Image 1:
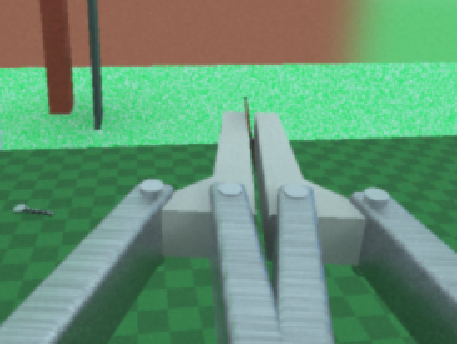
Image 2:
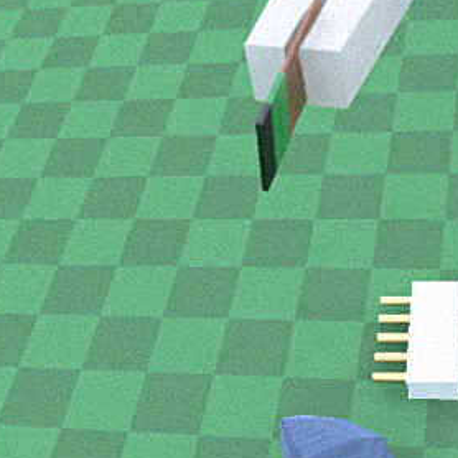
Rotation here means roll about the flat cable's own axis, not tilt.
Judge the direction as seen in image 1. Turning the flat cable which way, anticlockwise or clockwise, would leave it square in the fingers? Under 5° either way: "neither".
clockwise

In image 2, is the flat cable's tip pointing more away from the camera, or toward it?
toward

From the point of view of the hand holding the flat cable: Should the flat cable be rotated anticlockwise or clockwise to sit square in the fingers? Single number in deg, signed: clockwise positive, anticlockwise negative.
10.3
